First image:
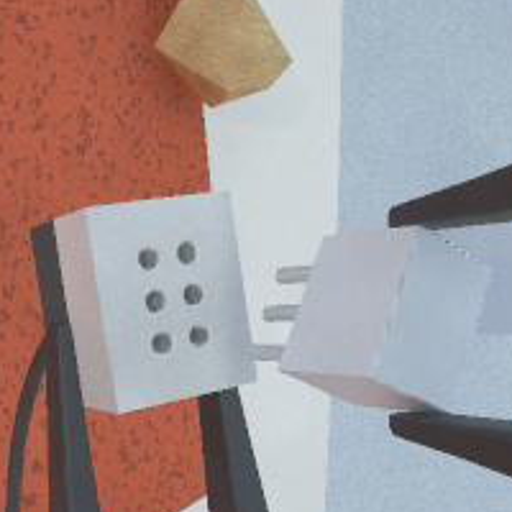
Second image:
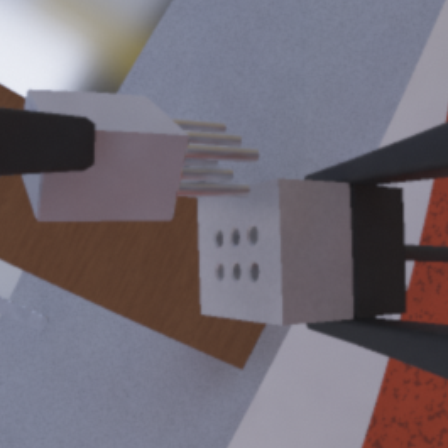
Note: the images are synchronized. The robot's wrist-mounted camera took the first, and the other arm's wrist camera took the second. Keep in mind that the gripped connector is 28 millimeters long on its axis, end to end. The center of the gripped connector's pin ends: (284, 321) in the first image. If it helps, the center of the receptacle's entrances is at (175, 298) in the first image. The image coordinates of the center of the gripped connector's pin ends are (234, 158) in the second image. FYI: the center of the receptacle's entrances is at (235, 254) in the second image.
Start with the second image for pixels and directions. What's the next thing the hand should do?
Turn the gripped connector 32° counterclockwise, as seen from its back end. Move the gripped connector 13.7 mm down in the image and 3.7 mm farther from the camera. Then push it straight in.
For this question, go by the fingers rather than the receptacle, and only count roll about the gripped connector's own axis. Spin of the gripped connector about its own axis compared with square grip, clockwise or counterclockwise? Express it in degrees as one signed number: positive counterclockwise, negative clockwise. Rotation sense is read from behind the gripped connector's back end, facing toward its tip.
-23
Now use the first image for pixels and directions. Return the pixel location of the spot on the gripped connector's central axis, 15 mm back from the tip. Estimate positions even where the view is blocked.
(357, 321)
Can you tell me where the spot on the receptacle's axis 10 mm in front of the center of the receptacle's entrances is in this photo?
(214, 295)
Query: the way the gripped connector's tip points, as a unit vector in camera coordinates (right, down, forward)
[-0.49, -0.05, 0.87]
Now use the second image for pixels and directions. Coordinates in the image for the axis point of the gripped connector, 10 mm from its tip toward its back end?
(167, 154)
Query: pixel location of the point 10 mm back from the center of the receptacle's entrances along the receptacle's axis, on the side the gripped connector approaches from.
(172, 255)
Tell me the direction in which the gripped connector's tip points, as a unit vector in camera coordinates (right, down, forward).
[0.89, -0.05, 0.45]
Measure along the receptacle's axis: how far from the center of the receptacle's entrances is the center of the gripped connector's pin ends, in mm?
2.5 mm
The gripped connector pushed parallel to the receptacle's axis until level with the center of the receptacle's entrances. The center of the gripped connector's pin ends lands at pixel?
(249, 159)
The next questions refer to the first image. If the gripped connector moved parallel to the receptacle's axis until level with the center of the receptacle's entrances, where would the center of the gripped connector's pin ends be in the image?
(274, 321)
